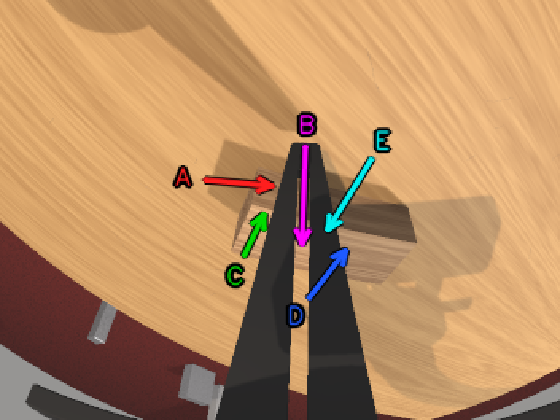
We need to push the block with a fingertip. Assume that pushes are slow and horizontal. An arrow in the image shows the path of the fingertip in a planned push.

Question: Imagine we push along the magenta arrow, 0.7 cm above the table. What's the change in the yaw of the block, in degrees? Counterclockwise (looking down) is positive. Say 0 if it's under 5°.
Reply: 42
